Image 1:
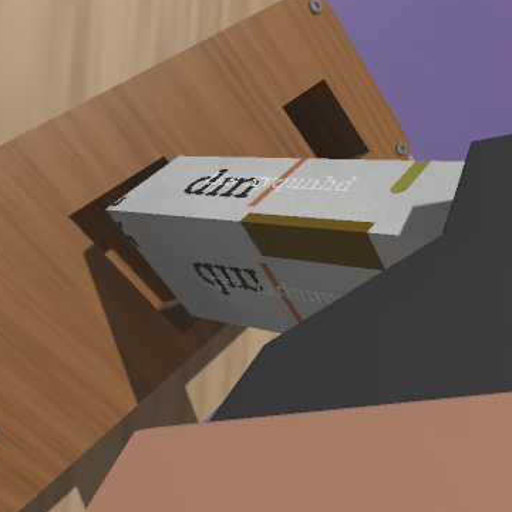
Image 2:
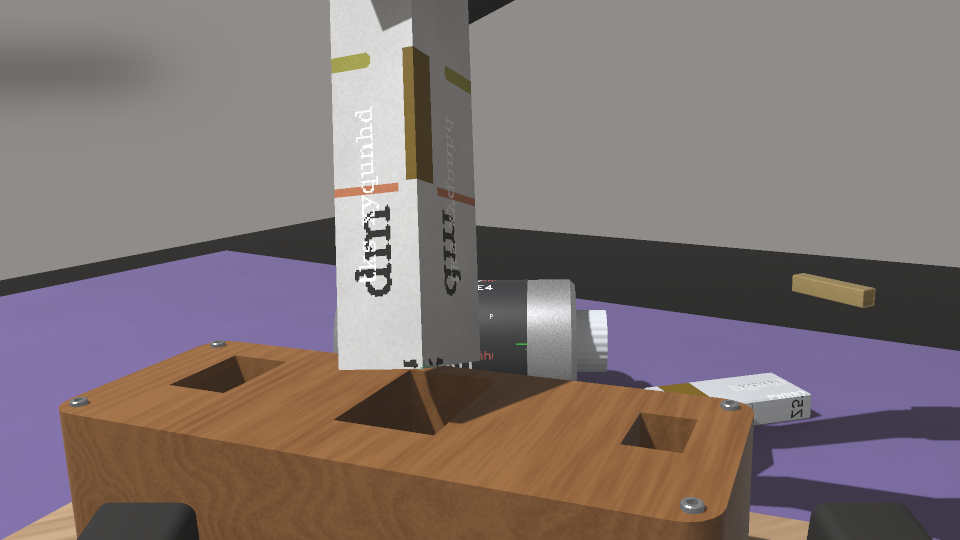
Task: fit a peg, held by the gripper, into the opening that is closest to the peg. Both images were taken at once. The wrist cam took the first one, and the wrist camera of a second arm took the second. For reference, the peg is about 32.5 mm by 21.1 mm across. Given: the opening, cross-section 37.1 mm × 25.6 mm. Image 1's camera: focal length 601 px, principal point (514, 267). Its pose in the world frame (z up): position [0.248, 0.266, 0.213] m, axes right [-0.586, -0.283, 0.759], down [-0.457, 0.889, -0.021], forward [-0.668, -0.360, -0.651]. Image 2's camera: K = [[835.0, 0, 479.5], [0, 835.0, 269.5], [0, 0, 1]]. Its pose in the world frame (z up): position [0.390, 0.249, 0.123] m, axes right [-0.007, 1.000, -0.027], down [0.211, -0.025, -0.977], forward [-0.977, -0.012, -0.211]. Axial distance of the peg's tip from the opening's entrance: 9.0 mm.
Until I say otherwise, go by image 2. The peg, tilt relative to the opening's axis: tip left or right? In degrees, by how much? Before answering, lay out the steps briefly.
Tip at (413, 365)
50 mm back along its center line: (407, 157)
If it were straight, that would be at (403, 153)
The difference has a component of 3.3 px right
At about 4.29 px/mm, that's 3.3 / 4.29 = 0.8 mm
Its back end leans asin(0.8 / 50) = 1° that way, so its tip points left
So: Left, 1°
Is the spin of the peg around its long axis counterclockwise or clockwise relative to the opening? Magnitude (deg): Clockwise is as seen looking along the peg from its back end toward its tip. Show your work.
Across its tip, its midline runs from (374, 365) to (453, 364)
Matched to the opening, that would run from (375, 365) to (453, 364)
So it's rolled about 1° counterclockwise
So: Counterclockwise, 1°
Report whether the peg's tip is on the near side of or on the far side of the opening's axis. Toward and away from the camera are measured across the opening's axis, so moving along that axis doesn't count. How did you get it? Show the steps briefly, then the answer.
Image 2: tip at (413, 365), opening at (420, 398)
Image 1: tip at (185, 237), opening at (173, 246)
Let g be the gap along the axis, d the offset away from image 2's camera, and s the offset to the right in image 2
s ≈ -1.3 mm
In image 2 it looks 8.1 mm out along the axis: 0.93 g + 0.35 d = 8.1
In image 1 it looks 2.9 mm out along the axis: 0.34 g + 0.81 d - 0.47 s = 2.9
Solving: g = 9.1 mm, d = -1.0 mm
So: Near side
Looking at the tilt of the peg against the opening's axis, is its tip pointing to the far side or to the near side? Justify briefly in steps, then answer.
If it were straight, the peg would be seen about 72° from end-on
It's seen about 87° from end-on
Its back end leans 87 - 72 = 15° to the far side, so its tip points to the near side
So: Near side
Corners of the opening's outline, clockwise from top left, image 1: (68, 216), (164, 156), (257, 270), (182, 334)
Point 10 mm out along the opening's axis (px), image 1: (189, 244)
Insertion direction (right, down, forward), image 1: [-0.76, 0.02, 0.65]
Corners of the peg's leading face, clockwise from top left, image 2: (338, 369), (406, 361), (480, 360), (422, 368)
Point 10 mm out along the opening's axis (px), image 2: (418, 359)
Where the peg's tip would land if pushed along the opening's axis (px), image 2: (415, 400)
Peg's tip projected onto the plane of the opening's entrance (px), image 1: (171, 239)
